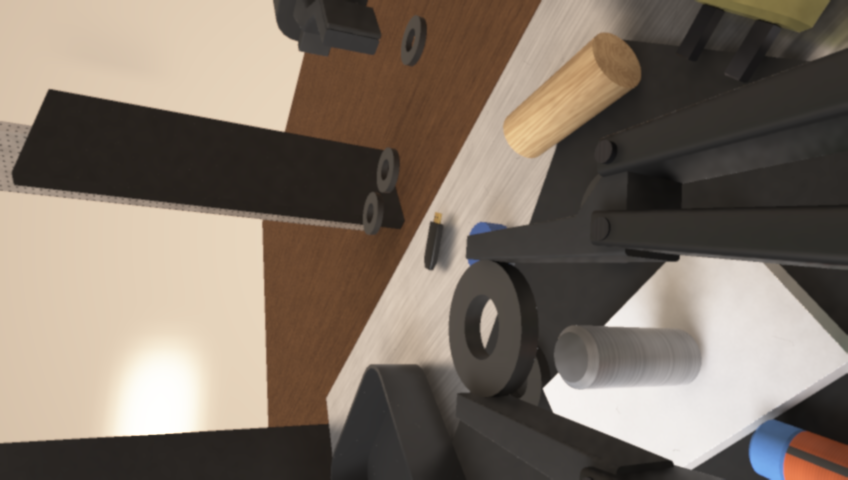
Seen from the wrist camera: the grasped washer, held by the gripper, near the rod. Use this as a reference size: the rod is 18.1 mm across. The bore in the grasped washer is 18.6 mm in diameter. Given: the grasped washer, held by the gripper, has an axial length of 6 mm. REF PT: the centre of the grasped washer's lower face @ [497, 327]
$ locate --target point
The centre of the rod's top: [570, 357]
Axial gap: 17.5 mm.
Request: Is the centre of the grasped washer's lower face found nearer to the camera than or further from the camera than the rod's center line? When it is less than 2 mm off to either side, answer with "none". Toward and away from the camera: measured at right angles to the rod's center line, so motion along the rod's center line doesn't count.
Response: Further

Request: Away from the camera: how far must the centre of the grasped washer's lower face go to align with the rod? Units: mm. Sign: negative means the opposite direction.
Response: -10.7

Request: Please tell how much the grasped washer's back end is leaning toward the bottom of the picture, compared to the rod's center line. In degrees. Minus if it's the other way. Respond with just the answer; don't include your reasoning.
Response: 0

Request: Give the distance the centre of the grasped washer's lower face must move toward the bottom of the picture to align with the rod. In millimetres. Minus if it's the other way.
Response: 8.1

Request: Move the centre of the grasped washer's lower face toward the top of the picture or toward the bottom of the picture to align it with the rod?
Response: Down
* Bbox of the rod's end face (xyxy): [554, 332, 588, 382]
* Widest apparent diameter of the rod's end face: 50 px
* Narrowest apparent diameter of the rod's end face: 34 px
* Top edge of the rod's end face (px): [569, 332]
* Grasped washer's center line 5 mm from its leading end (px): [482, 326]
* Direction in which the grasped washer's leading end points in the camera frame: [0.90, 0.10, 0.43]
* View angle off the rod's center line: 48 deg
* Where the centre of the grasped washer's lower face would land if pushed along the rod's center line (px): [545, 328]
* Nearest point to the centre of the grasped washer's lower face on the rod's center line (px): [520, 357]
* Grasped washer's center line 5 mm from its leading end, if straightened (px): [482, 327]
